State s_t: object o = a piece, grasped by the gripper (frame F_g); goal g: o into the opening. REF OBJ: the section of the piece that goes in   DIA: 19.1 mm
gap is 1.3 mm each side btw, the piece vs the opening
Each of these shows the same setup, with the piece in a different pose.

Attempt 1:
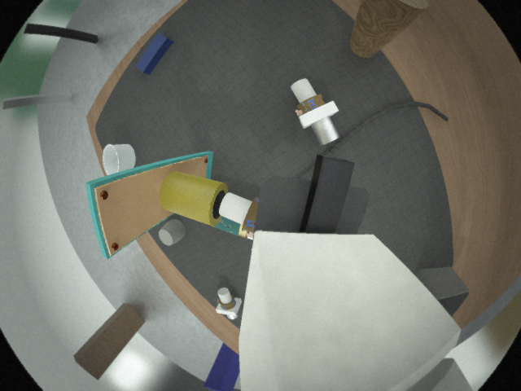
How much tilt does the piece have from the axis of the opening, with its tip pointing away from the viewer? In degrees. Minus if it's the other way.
-3
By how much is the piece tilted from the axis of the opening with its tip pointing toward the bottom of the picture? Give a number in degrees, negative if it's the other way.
-7
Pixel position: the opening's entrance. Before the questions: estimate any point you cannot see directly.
[219, 204]

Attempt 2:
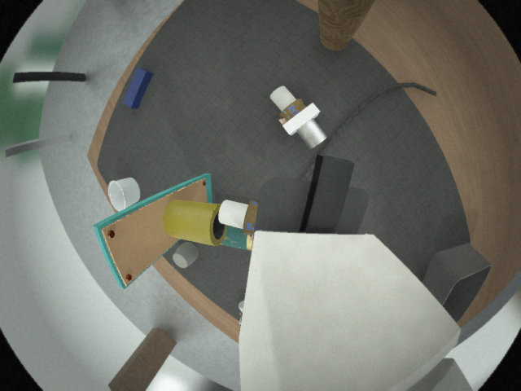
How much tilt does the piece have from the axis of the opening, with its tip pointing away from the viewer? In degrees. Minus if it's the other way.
-5
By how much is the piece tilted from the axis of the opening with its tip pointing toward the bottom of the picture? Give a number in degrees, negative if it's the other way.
-7
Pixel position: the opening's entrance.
[219, 225]

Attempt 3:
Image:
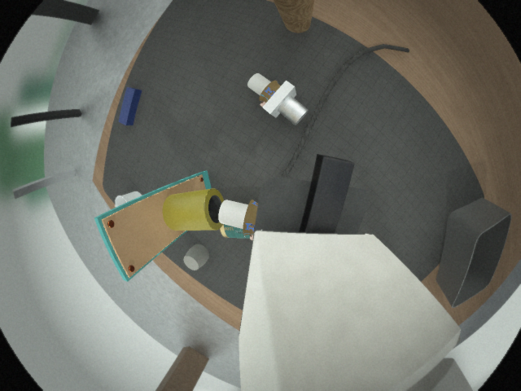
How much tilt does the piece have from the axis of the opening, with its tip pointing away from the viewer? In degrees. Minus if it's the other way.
-8
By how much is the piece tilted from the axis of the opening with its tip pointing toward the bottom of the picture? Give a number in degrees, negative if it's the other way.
-17
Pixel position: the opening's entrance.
[216, 209]

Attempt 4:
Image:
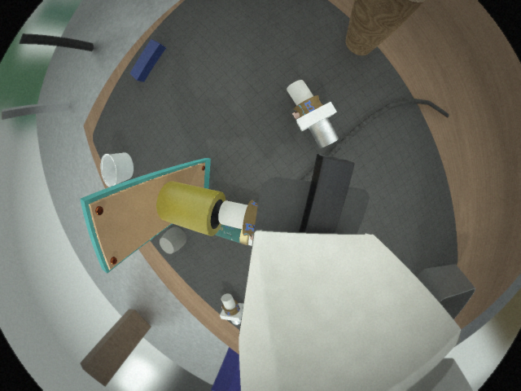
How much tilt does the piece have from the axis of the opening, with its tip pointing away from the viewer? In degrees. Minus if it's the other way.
1
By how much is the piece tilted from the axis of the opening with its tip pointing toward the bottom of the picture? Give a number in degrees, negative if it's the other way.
1
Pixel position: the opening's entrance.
[217, 214]

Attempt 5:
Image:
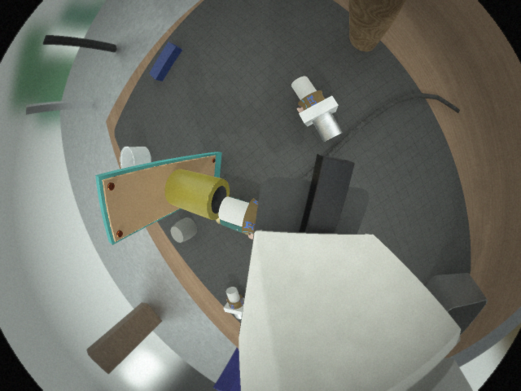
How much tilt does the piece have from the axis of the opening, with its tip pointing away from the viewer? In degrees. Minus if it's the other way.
-6
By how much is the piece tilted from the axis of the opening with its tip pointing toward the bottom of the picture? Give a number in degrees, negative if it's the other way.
-1
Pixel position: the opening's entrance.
[219, 199]

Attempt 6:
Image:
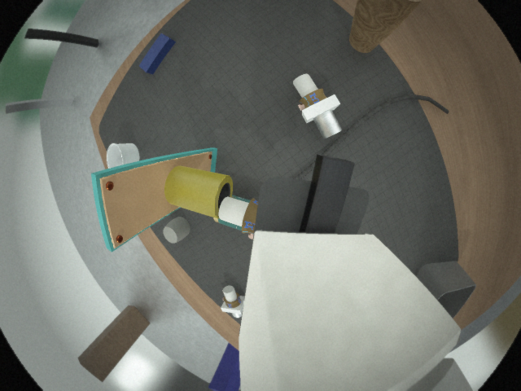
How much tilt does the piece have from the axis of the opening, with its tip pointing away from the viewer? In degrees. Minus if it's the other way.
1
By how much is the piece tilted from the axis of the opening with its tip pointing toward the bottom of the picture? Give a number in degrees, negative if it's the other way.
-3
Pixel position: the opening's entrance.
[224, 197]

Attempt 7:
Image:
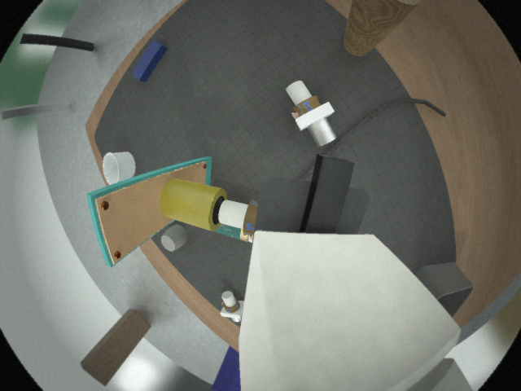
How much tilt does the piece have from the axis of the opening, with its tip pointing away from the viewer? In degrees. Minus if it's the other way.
0
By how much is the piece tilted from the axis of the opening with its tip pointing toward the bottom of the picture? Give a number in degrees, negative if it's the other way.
0
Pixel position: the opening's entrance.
[218, 210]

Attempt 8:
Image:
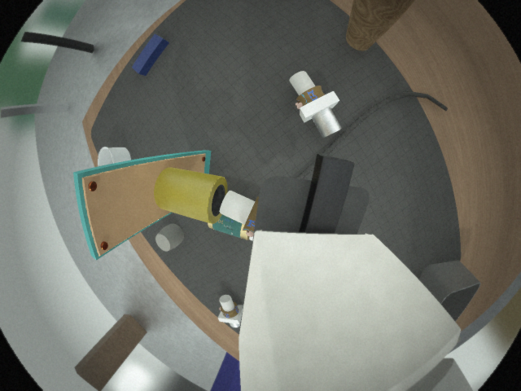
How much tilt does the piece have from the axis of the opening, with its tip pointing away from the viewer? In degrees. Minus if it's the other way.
-9
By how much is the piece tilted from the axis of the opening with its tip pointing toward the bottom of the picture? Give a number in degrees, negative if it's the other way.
-12
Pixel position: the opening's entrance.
[218, 200]
